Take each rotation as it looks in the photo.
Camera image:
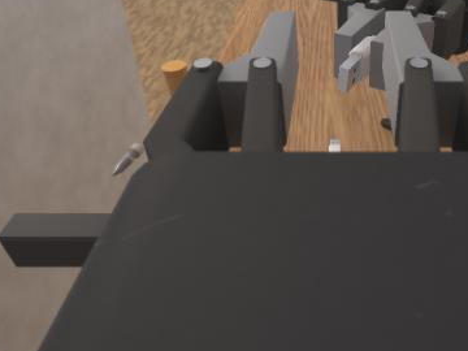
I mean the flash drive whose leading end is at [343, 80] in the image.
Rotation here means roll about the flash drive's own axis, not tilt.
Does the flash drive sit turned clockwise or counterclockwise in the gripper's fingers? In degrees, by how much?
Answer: clockwise, 6°
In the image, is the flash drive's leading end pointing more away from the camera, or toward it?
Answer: toward
